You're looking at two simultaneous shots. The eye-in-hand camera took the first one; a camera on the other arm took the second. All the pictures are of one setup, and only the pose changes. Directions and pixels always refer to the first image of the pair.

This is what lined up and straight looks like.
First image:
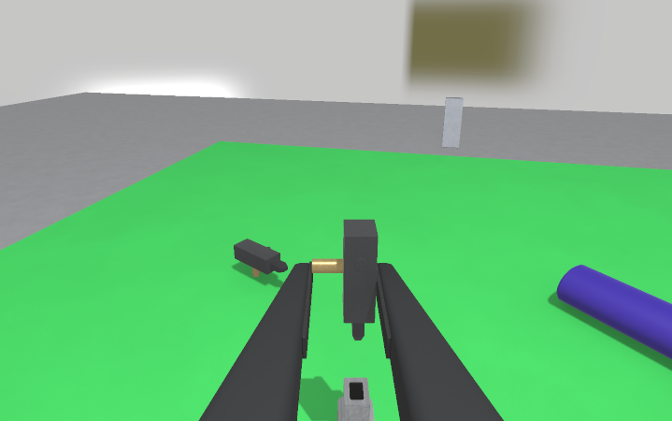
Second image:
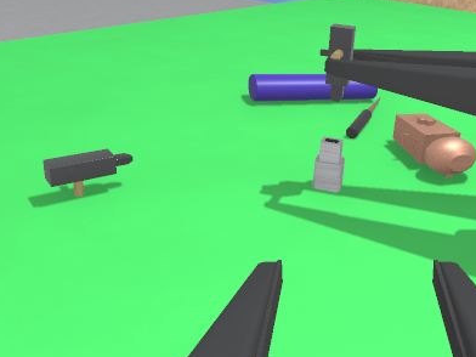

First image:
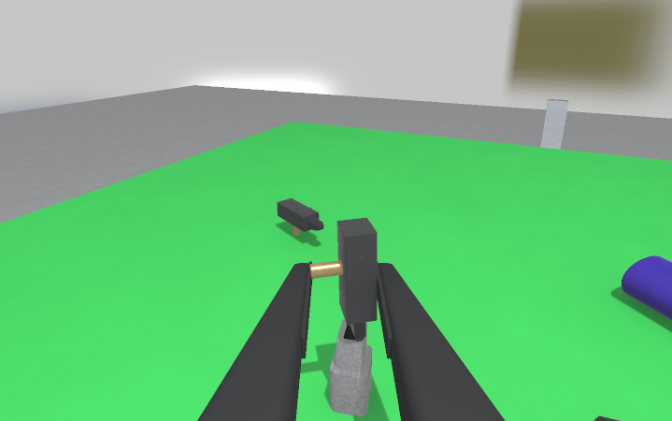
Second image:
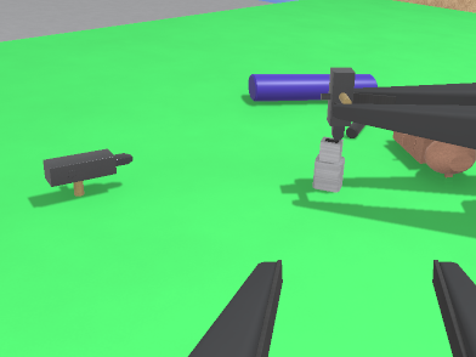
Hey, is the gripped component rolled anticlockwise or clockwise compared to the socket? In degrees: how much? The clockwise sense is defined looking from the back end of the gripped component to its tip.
anticlockwise, 24 deg
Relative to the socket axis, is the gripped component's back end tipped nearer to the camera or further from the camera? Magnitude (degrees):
further, 1 deg
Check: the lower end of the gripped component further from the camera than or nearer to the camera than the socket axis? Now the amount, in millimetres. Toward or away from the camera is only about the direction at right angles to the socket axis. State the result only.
nearer, 3 mm
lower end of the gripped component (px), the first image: (358, 337)
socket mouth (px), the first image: (352, 331)
